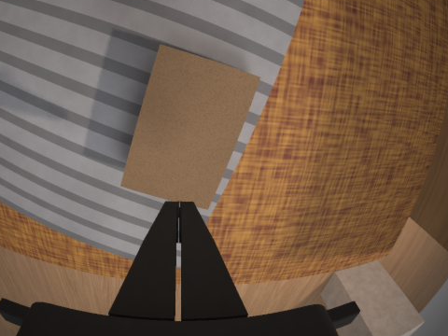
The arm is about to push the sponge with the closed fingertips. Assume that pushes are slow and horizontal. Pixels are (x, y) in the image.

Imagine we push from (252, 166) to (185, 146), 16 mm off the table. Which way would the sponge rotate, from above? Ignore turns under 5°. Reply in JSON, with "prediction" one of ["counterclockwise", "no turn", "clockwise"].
{"prediction": "clockwise"}
